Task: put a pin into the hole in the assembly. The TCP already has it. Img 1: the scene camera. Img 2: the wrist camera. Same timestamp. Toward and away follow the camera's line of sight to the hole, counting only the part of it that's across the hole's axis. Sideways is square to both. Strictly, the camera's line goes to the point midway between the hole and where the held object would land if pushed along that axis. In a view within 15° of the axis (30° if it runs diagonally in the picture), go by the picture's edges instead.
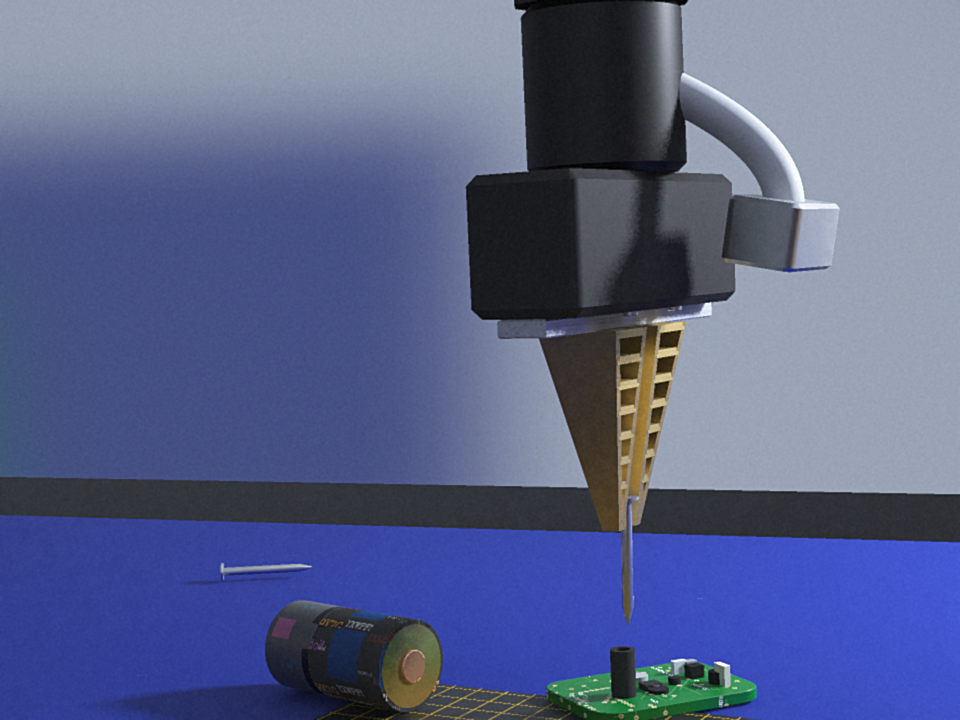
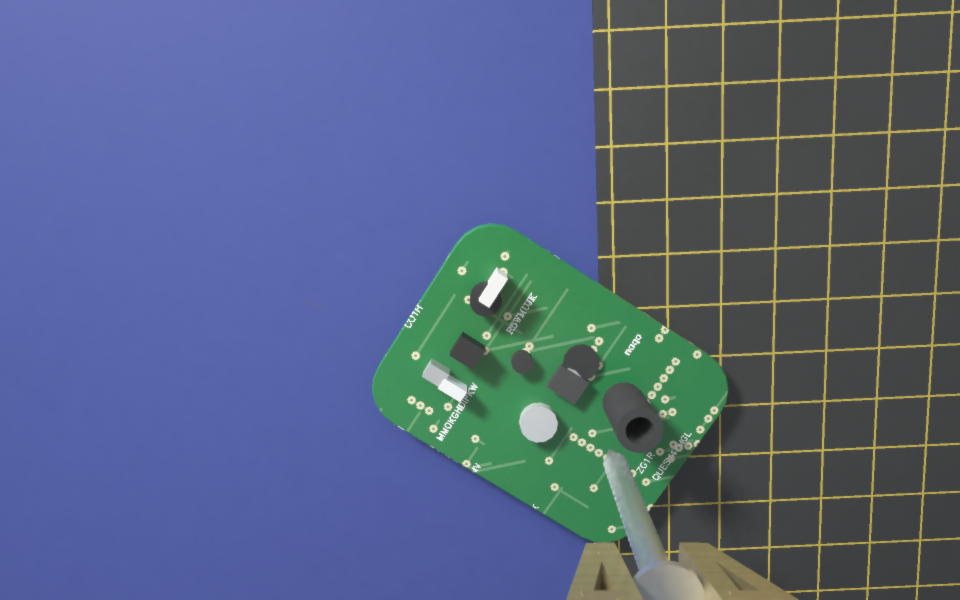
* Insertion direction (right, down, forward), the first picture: [0.04, 1.00, 0.07]
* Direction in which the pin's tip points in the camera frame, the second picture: [0.02, -0.17, 0.98]
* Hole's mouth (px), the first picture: x=622, y=649
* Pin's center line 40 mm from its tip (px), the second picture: x=656, y=572
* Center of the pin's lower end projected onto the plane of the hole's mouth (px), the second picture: x=603, y=435
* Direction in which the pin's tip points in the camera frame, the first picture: [0.02, 1.00, 0.05]
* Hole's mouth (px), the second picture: x=639, y=430
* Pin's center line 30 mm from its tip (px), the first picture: x=626, y=540
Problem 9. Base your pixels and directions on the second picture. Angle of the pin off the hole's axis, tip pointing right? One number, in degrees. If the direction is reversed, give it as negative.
1
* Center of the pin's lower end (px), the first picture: x=628, y=624
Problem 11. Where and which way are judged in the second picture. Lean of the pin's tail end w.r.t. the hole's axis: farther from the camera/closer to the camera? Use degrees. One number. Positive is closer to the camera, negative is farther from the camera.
1
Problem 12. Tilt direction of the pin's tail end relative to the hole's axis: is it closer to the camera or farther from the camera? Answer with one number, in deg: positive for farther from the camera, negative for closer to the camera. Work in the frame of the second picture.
-1
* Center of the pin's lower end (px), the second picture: x=610, y=450
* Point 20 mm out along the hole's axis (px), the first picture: x=620, y=593
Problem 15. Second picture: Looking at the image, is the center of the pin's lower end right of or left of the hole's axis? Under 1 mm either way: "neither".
Left
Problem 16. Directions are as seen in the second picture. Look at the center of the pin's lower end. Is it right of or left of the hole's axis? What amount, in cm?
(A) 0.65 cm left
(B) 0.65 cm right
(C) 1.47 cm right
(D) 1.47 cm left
A
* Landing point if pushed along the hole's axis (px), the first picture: x=628, y=644
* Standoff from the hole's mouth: 0.72 cm
